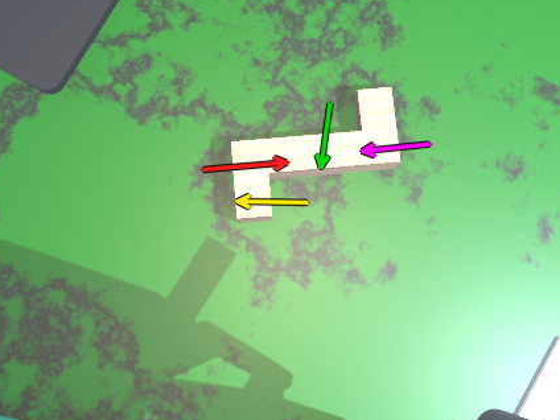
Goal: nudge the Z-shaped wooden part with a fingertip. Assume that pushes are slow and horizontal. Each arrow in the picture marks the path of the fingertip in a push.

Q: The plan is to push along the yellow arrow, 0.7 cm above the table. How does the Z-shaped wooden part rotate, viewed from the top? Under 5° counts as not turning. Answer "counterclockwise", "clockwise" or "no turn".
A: clockwise

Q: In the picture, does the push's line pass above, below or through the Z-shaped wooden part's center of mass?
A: Below it

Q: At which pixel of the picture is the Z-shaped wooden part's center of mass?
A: [314, 155]

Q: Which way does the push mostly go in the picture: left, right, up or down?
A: left

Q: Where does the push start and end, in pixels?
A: From [306, 202] to [237, 201]
